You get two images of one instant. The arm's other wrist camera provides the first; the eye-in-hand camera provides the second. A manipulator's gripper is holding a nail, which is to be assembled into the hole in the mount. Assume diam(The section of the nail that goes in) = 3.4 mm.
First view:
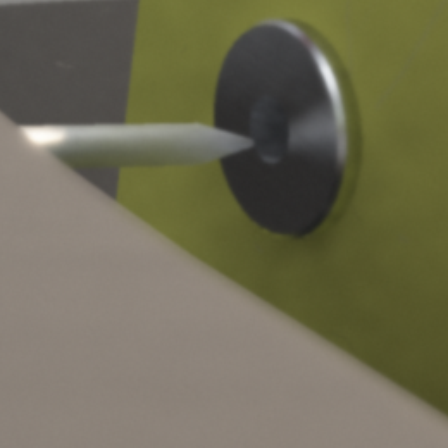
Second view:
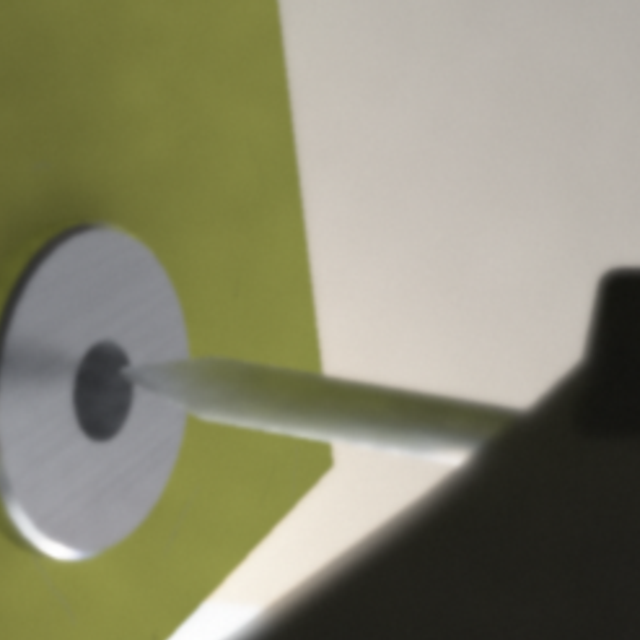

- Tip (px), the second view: [123, 372]
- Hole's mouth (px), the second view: [104, 391]
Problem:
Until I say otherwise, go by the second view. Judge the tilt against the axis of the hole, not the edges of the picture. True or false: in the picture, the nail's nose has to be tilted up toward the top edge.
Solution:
False
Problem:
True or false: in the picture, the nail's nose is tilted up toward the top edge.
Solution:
True
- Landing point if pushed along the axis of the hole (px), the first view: [265, 141]
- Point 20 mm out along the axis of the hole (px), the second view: [456, 418]
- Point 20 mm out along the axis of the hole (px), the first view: [38, 148]
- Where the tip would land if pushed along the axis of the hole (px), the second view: [101, 370]
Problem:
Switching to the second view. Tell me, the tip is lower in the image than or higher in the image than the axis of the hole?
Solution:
Higher
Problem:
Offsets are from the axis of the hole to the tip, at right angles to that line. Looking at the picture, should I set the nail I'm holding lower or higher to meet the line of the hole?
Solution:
lower
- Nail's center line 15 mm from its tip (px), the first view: [85, 146]
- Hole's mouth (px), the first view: [268, 129]
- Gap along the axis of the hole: 1 mm
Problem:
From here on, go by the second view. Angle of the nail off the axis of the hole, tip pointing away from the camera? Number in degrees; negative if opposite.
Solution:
-0.2
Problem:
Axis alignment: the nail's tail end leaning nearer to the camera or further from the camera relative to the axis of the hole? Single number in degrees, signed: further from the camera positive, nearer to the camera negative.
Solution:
0.2
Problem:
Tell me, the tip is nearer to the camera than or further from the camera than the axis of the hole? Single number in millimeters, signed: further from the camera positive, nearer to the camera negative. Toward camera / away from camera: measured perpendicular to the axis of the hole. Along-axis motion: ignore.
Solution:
0
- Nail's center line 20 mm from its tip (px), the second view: [475, 433]
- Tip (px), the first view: [251, 142]
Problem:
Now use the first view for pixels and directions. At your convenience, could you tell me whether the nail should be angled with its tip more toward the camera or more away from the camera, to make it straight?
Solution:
Toward
